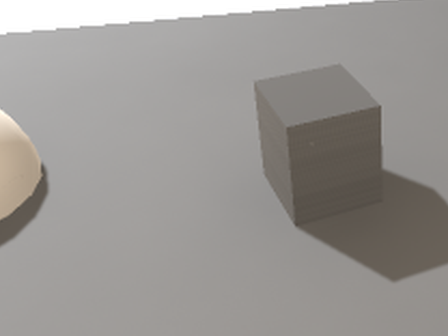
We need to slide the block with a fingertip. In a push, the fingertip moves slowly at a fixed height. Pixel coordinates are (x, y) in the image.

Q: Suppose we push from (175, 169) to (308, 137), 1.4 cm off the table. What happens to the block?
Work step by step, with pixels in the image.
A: In the image, it goes mostly right.
The center of mass is at (318, 142). Projected to the push's height, it's at (319, 147).
The push's line passes above the center of mass.
Pushing right, above the center of mass, turns it clockwise.
Answer: It slides, and turns clockwise by about 30° (seen from above).
